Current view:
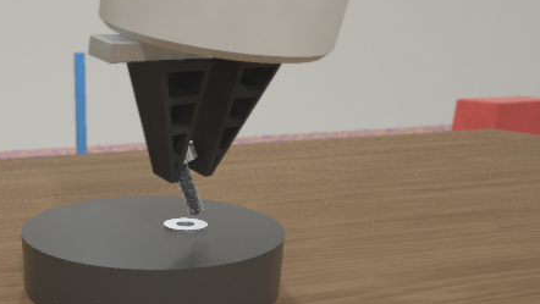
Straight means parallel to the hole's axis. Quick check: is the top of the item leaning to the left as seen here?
Yes.

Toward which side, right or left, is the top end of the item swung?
left

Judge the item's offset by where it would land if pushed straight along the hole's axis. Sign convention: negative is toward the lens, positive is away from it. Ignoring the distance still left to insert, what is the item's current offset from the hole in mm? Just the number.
-10

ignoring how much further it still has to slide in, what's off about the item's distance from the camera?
it's too close

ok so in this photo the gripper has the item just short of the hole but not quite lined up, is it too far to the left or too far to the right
too far to the right

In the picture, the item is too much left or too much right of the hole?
Too much right

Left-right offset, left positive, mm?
-4 mm
